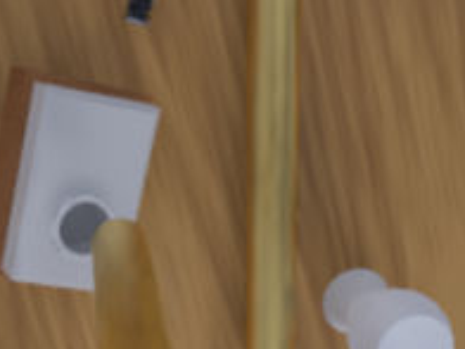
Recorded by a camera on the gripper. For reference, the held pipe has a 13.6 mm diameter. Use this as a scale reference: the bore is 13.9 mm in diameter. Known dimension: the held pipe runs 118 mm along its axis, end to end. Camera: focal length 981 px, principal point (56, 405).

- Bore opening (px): (85, 228)
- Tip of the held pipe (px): (119, 245)
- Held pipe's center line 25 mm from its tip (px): (124, 281)
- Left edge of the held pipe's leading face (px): (91, 244)
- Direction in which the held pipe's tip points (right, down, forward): [0.01, -0.46, 0.89]
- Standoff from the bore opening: 20.5 mm
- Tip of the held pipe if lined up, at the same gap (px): (108, 247)
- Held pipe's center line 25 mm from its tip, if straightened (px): (153, 271)
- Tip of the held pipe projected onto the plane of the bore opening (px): (95, 227)
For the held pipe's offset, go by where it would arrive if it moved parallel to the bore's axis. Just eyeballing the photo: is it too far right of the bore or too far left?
It's too far right.
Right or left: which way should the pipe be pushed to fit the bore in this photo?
It should be pushed to the left.
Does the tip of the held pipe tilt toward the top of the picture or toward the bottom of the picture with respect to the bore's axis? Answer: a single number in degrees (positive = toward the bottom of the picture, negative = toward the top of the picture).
-5
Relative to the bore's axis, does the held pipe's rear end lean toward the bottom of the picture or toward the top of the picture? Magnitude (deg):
5° down
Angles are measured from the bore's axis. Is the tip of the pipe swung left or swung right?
It's swung right.
